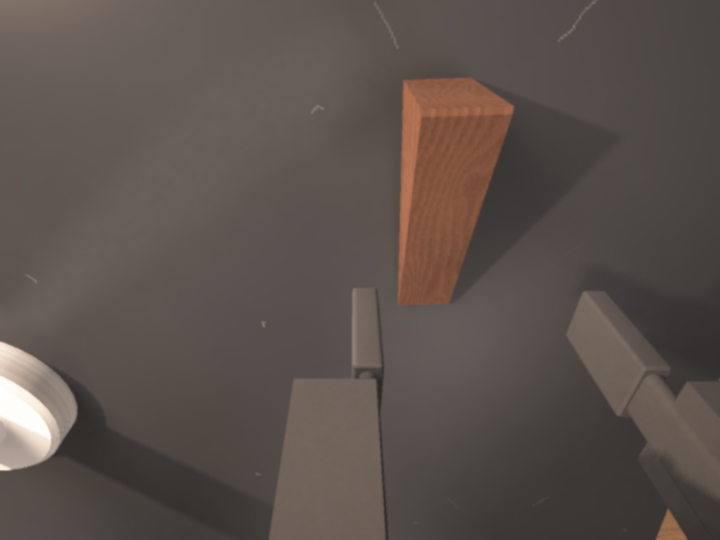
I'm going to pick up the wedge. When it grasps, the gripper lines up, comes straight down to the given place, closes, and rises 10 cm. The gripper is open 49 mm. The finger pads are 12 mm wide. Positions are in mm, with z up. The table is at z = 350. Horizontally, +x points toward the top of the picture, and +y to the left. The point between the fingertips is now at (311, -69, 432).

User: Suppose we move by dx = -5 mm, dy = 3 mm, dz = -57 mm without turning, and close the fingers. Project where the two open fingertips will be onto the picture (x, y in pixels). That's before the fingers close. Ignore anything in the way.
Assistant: (360, 222) and (493, 225)

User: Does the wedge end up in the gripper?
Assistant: Yes.
